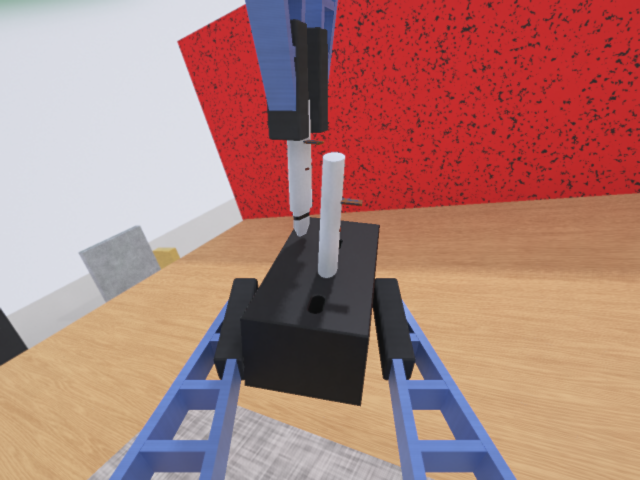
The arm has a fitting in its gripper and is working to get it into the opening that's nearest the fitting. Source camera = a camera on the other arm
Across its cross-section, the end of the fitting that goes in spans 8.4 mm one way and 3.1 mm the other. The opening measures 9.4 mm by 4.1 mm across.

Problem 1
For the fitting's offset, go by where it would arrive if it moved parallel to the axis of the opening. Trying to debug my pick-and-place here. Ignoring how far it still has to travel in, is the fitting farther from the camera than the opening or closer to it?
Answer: Farther

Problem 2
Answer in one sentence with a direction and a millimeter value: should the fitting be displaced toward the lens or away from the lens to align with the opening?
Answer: It should be displaced 3.3 mm toward the lens.

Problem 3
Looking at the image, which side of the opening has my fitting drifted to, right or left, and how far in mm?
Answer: Left, 13.6 mm

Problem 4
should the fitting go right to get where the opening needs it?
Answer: yes

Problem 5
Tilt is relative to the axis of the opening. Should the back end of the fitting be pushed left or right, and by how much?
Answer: Right, 3°

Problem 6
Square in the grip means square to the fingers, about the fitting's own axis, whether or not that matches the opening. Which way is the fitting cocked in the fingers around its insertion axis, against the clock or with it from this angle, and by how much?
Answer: With the clock, 15°

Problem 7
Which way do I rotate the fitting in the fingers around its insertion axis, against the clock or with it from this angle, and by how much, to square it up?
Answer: Against the clock, 15°

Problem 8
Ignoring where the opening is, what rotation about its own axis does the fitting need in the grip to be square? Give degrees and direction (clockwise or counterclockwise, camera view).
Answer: 15° counterclockwise

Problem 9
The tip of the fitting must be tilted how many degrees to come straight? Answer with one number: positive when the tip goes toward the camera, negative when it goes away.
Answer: -3°

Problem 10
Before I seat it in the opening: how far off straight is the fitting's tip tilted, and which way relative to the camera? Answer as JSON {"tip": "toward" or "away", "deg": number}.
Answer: {"tip": "toward", "deg": 3}

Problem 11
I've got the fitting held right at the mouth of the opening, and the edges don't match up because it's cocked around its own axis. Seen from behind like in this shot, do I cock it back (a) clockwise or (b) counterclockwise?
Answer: b
